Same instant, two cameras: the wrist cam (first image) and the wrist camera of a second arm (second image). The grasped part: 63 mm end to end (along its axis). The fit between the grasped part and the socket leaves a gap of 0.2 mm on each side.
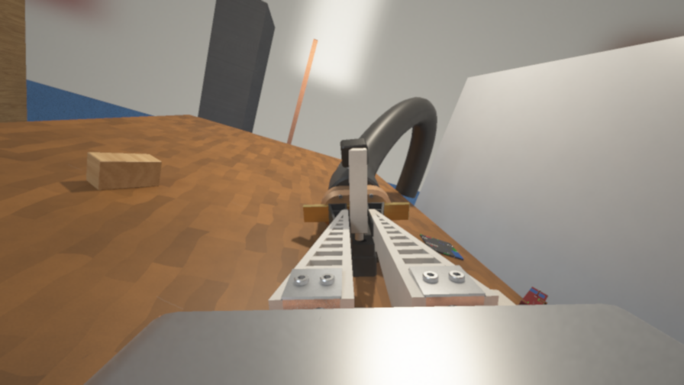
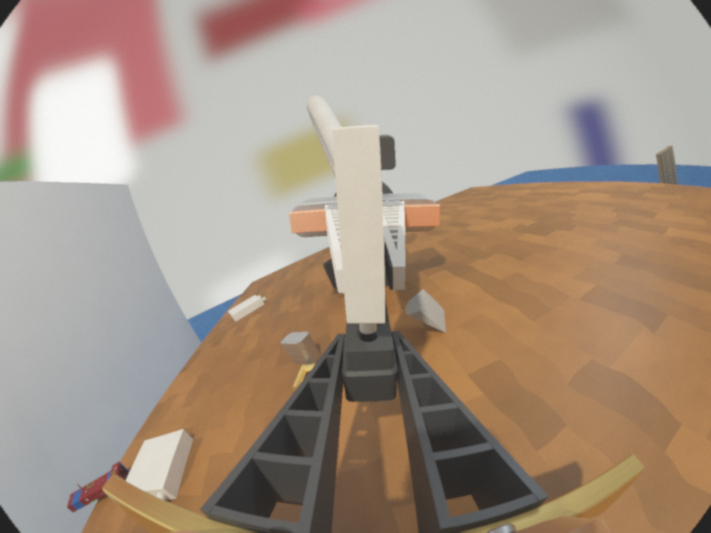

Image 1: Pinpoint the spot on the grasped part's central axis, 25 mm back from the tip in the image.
(359, 200)

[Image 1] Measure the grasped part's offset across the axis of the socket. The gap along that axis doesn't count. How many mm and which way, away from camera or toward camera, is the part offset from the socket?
1.9 mm toward the camera.

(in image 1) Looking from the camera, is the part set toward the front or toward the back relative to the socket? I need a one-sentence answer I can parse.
It is set toward the front.

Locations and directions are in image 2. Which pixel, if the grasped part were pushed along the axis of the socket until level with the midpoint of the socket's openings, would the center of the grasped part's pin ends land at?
(370, 309)

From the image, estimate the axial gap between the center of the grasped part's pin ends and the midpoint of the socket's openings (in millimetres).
1.3 mm

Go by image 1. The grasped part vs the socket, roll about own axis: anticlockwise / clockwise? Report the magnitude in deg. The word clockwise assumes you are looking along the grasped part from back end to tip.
Clockwise, 4°

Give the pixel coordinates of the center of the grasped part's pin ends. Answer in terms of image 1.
(359, 231)

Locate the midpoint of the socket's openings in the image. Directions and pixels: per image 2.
(367, 312)

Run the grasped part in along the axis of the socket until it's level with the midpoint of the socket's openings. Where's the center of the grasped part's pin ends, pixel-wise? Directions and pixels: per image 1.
(359, 233)

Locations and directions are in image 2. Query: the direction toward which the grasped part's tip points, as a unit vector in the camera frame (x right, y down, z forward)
[0.06, 0.93, 0.35]

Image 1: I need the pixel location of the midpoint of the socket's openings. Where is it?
(361, 232)

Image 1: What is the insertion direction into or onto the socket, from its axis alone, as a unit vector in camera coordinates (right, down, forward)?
[0.03, 0.98, 0.19]

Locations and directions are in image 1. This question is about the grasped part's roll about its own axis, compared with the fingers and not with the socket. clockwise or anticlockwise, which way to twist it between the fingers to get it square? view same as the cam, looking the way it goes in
anticlockwise

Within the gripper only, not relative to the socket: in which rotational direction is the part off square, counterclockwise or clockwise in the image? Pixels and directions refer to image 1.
Clockwise

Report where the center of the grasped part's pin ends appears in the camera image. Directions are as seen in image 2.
(370, 306)

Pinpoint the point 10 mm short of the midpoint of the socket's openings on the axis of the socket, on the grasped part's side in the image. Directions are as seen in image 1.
(361, 220)

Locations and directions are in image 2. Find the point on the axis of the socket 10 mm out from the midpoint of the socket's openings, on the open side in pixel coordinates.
(366, 289)

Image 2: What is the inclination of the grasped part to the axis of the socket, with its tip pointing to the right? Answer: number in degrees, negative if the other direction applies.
0
